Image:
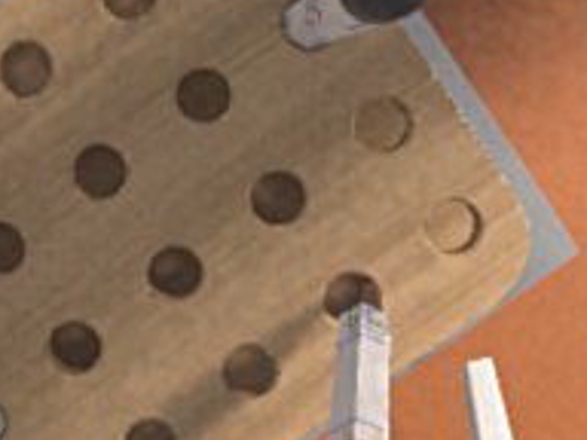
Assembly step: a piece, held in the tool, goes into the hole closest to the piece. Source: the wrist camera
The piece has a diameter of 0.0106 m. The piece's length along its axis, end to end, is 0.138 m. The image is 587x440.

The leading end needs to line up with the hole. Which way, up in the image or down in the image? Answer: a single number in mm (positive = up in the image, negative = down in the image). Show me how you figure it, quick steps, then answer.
Leading end at (367, 277), hole at (351, 300)
Gap along the axis ≈ 3.8 mm
Pushed straight in, it lands at (364, 274)
Its miss has a component of 25.8 px up in the image
Scale that way ≈ 4.73 px/mm
Offset = 25.8 / 4.73 = 5.5 mm
So: -5.5
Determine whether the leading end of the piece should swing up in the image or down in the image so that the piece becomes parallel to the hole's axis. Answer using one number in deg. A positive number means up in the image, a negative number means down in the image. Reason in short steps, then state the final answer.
Leading end at (367, 277)
50 mm back along its center line: (360, 398)
If it were straight, that would be at (406, 320)
The difference has a component of 79.3 px down in the image
At about 5.76 px/mm, that's 79.3 / 5.76 = 13.8 mm
Its rear end leans asin(13.8 / 50) = 16° that way, so its leading end points up in the image
So: -16
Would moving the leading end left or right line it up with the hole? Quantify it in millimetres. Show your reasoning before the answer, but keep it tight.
Leading end at (367, 277), hole at (351, 300)
Gap along the axis ≈ 3.8 mm
Pushed straight in, it lands at (364, 274)
Its miss has a component of 13.7 px right
Scale that way ≈ 4.77 px/mm
Offset = 13.7 / 4.77 = 2.9 mm
So: left, 2.9 mm
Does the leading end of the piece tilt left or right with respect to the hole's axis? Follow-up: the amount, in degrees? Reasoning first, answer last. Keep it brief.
Leading end at (367, 277)
50 mm back along its center line: (360, 398)
If it were straight, that would be at (406, 320)
The difference has a component of 44.4 px left
At about 5.84 px/mm, that's 44.4 / 5.84 = 7.6 mm
Its rear end leans asin(7.6 / 50) = 9° that way, so its leading end points right
So: right, 9°
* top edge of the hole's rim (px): (351, 273)
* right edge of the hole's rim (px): (378, 299)
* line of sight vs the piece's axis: 25°
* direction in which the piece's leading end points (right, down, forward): [0.00, -0.56, 0.83]
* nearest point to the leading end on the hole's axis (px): (353, 303)
